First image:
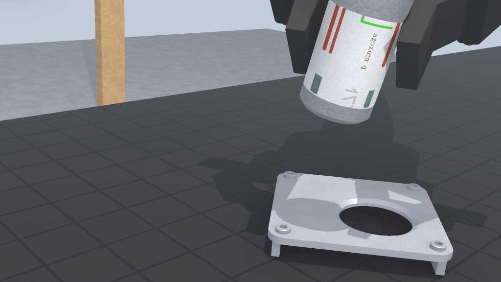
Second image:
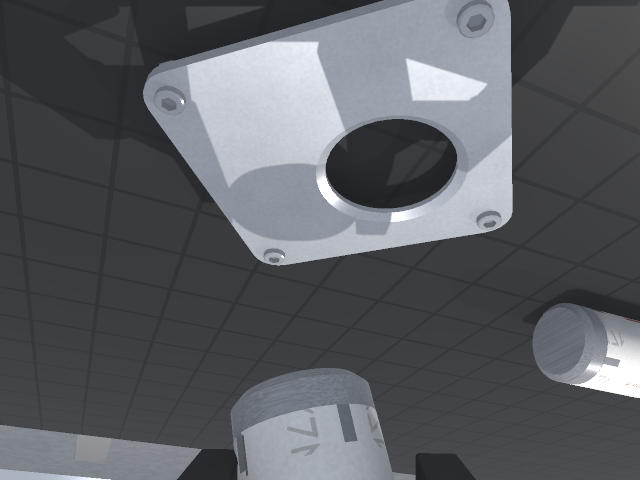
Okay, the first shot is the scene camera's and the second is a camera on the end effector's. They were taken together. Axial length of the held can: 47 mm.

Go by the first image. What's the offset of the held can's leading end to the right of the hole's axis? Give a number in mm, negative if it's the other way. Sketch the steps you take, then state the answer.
Leading end at (332, 109), hole at (376, 215)
Gap along the axis ≈ 43.5 mm
Pushed straight in, it lands at (320, 218)
Its miss has a component of 54.6 px left
Scale that way ≈ 2.6 px/mm
Offset = 54.6 / 2.6 = 21.0 mm
So: -21.0
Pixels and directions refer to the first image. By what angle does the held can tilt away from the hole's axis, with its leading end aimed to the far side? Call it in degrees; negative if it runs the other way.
5
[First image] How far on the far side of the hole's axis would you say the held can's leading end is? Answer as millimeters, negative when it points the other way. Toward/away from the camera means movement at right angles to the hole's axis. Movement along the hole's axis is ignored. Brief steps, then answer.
The first image: leading end at (332, 109), hole at (376, 215)
The second image: leading end at (299, 391), hole at (391, 175)
Let g be the gap along the axis, d the offset away from the first image's camera, and s the offset to the right in the first image
s ≈ -21.0 mm
In the first image it looks 34.9 mm out along the axis: 0.91 g + 0.42 d + 0.02 s = 34.9
In the second image it looks 38.5 mm out along the axis: 0.72 g - 0.69 d - 0.01 s = 38.5
Solving: g = 43.5 mm, d = -10.1 mm
So: -10.1
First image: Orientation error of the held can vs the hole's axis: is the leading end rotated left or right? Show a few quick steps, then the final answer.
Leading end at (332, 109)
30 mm back along its center line: (360, 30)
If it were straight, that would be at (342, 25)
The difference has a component of 18.4 px right
At about 2.96 px/mm, that's 18.4 / 2.96 = 6.2 mm
Its tail end leans asin(6.2 / 30) = 12° that way, so its leading end points left
So: Left
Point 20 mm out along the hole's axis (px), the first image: (383, 168)
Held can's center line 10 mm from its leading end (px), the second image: (309, 446)
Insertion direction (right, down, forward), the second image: [0.02, -0.80, 0.60]
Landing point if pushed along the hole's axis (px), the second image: (307, 214)
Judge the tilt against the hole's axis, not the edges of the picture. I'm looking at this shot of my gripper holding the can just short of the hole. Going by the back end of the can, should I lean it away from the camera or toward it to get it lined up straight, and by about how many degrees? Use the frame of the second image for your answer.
Toward the camera, 4°
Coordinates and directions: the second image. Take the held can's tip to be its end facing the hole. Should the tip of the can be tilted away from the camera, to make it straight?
Yes
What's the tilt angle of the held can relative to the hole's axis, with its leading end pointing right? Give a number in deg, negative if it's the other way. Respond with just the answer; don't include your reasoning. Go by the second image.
-13
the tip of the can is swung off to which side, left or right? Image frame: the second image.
left
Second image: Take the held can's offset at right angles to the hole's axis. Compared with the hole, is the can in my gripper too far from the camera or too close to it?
It's too far from the camera.
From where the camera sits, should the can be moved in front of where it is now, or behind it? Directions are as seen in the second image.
in front
